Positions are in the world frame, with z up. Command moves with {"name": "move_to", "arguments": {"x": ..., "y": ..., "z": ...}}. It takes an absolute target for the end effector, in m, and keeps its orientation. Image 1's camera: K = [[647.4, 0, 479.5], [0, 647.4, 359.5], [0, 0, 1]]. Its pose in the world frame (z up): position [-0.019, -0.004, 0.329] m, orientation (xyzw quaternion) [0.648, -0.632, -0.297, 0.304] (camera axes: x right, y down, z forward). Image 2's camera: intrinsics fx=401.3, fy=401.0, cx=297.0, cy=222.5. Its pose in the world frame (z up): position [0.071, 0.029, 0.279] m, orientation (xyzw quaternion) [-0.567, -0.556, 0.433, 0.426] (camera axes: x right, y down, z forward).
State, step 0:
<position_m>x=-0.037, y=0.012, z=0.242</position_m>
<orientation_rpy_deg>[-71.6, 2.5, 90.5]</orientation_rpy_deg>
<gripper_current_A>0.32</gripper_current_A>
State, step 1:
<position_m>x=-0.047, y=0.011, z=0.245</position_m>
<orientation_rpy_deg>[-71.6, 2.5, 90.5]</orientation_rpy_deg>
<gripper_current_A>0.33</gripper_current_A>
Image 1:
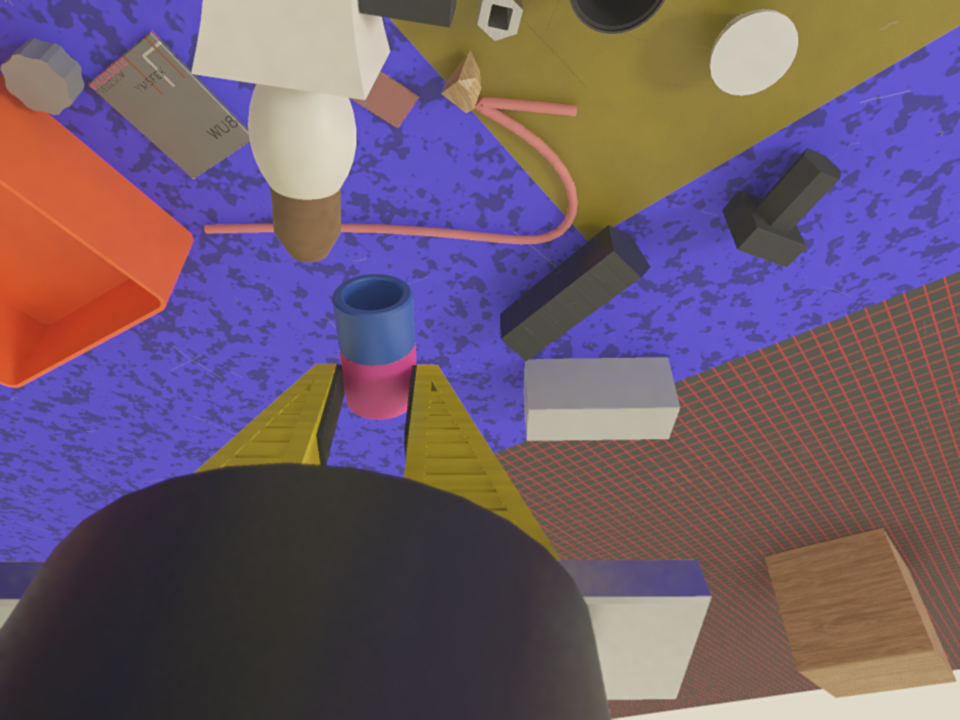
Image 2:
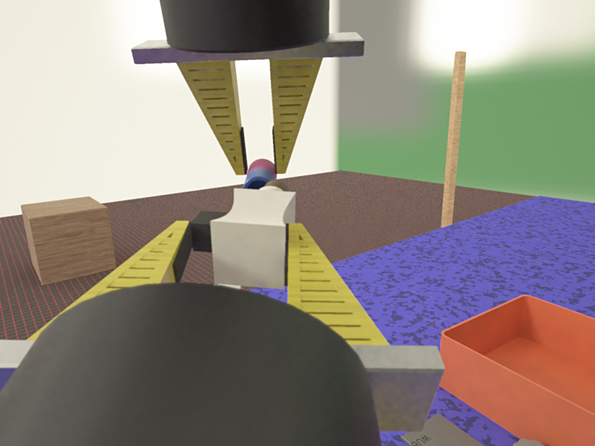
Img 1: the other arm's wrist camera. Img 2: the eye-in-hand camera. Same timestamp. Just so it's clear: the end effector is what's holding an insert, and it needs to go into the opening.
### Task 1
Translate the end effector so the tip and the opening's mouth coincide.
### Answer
{"name": "move_to", "arguments": {"x": -0.059, "y": 0.003, "z": 0.242}}
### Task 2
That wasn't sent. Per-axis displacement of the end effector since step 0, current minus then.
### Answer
x=-0.010, y=-0.001, z=0.003
